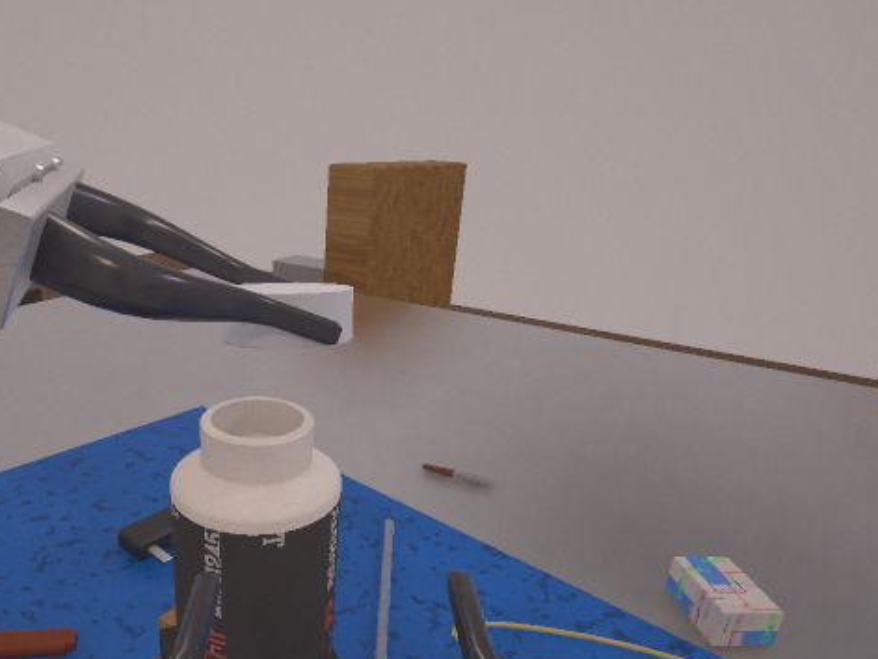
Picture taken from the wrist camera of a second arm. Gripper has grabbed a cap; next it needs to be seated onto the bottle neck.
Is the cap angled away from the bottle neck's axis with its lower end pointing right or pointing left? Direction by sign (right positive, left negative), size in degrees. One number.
2
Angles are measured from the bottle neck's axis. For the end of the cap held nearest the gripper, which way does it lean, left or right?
left
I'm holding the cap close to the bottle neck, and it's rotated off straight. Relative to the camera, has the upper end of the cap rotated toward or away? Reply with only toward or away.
away
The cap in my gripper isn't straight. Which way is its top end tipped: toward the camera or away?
Away from the camera.
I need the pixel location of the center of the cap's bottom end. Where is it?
(286, 337)
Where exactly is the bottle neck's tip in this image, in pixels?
(257, 417)
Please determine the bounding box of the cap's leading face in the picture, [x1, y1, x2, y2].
[219, 328, 352, 349]
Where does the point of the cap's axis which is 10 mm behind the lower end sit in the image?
(285, 303)
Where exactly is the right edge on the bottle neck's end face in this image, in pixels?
(311, 418)
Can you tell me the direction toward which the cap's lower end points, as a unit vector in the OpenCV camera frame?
[0.00, 0.98, 0.22]
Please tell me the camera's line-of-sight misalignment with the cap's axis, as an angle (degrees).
81°
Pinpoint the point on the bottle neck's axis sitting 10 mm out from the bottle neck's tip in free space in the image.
(257, 386)
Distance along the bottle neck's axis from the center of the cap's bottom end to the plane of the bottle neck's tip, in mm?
25 mm
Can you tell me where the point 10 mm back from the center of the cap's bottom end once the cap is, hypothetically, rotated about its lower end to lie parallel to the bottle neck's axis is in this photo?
(287, 304)
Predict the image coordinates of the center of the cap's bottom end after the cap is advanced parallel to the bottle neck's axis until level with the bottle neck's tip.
(284, 416)
